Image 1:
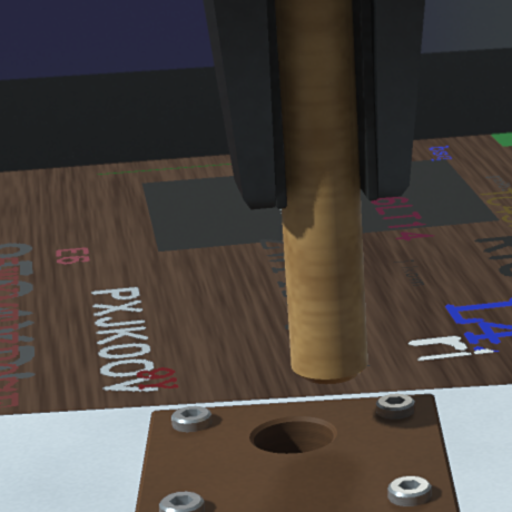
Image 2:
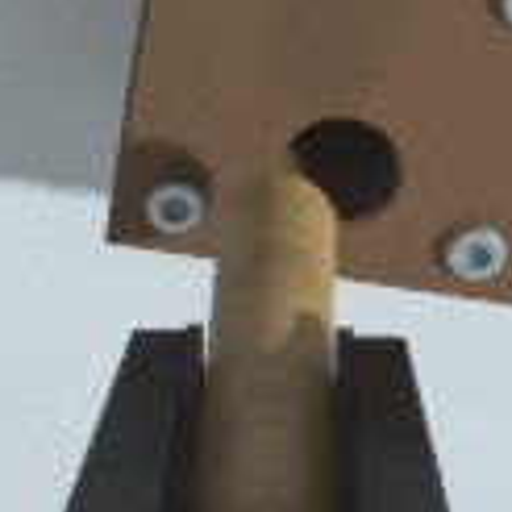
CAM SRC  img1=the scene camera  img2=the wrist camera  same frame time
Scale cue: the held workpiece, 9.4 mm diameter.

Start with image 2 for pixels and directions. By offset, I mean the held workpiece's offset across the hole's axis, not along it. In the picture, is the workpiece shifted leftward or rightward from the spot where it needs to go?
It's shifted leftward.
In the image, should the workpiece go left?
No
